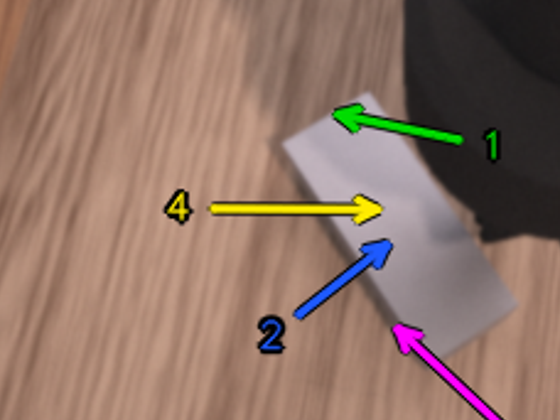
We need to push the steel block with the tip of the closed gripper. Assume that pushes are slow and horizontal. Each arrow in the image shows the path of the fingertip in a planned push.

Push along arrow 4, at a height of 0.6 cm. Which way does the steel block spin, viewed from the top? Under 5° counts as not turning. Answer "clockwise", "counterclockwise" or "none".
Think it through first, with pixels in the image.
The push goes from (213, 208) to (377, 209).
In the image, it goes mostly right.
The center of mass is at (398, 234). Projected to the push's height, it's at (398, 241).
The push's line passes above the center of mass.
Pushing right, above the center of mass, turns it clockwise.
Answer: clockwise
